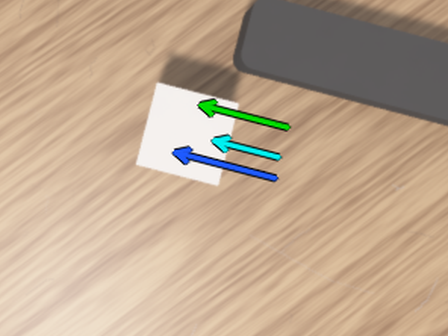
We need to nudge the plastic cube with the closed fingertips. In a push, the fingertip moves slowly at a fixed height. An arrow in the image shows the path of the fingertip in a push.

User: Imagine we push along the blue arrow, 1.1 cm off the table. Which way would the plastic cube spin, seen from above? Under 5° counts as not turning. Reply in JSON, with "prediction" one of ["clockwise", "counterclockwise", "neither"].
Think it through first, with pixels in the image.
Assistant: The push goes from (275, 178) to (176, 152).
In the image, it goes mostly left.
The center of mass is at (185, 132).
The push's line passes below the center of mass.
Pushing left, below the center of mass, turns it clockwise.
Answer: {"prediction": "clockwise"}
